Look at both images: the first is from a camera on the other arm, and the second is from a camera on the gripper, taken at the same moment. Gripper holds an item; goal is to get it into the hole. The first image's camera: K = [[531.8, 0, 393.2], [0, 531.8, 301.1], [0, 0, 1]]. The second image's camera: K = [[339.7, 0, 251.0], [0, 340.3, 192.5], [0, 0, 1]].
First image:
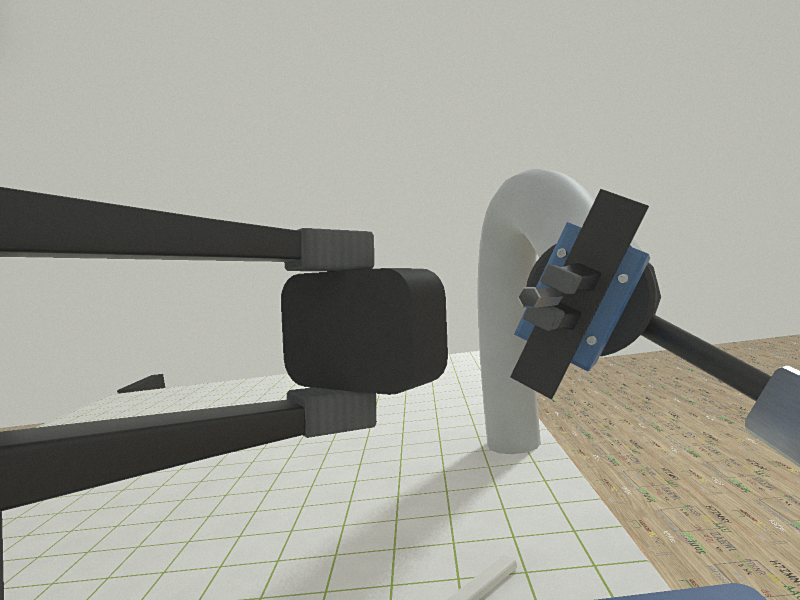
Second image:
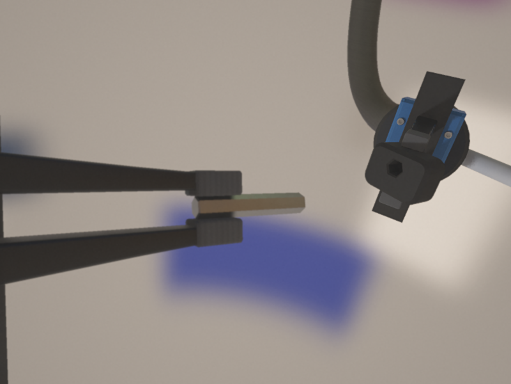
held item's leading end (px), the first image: x=528, y=297
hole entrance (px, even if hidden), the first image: x=385, y=336
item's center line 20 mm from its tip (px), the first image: x=541, y=296
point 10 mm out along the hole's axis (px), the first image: x=408, y=332
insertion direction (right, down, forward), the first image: [-0.55, 0.05, -0.83]
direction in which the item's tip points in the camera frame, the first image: [-0.46, 0.02, -0.89]
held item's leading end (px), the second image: x=300, y=202
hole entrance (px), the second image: x=394, y=168
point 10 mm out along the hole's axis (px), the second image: x=383, y=169
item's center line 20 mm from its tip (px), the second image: x=256, y=204
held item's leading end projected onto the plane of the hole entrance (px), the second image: x=405, y=186
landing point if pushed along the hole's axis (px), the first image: x=417, y=310
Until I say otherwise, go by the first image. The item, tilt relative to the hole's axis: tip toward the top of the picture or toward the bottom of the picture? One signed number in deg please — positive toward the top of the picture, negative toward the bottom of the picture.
1
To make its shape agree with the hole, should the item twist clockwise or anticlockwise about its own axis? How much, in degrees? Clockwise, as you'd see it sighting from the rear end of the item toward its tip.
3° clockwise
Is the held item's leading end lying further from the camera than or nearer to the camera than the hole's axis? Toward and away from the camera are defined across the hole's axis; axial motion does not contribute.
nearer
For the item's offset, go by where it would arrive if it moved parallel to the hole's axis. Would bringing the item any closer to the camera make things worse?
Yes
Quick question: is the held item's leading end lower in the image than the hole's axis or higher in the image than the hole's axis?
higher
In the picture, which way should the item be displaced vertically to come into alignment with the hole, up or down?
Down
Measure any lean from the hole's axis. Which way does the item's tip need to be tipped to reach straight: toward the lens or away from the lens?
Away from the lens, by 7°.
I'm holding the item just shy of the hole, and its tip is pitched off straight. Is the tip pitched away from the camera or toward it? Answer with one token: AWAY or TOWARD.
TOWARD
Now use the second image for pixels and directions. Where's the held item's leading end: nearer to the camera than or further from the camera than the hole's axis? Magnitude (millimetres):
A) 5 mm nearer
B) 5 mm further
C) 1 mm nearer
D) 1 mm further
A
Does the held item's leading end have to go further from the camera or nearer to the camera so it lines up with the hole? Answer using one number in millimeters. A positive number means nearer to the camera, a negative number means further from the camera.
-5
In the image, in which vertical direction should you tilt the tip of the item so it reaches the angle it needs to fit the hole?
Up
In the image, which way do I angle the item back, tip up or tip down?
Tip up
